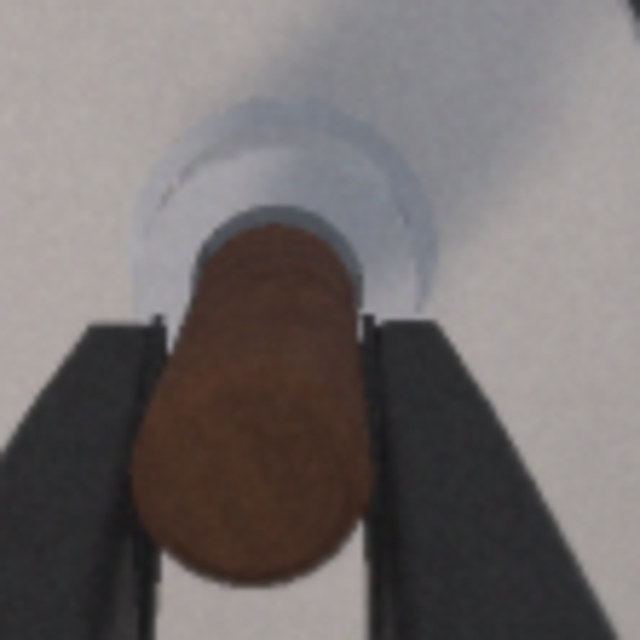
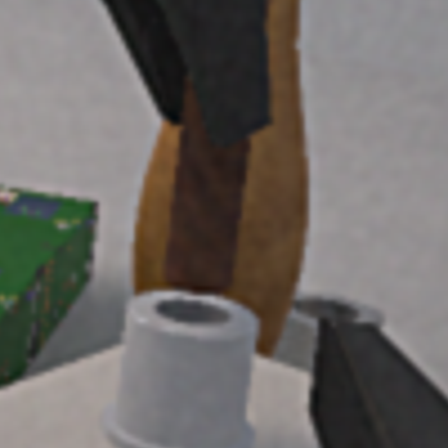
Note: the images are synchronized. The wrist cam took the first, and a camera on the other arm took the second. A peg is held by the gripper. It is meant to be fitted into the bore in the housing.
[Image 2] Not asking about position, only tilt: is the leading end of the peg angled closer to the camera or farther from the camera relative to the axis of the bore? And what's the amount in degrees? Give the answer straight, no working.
0°
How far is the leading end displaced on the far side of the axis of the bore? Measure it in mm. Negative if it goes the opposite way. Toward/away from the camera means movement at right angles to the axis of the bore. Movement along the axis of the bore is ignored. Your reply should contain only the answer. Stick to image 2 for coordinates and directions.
0.0
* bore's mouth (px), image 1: [276, 290]
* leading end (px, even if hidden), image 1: [275, 299]
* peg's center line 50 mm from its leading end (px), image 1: [250, 480]
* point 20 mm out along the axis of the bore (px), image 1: [269, 341]
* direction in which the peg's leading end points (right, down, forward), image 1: [0.01, -0.08, 1.00]
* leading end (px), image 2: [196, 286]
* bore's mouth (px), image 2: [192, 312]
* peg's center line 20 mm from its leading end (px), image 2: [212, 161]
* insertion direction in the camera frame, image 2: [-0.08, 0.96, 0.26]
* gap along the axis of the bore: 4.1 mm
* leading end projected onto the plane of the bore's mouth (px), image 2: [192, 312]
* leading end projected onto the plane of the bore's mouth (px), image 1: [276, 290]
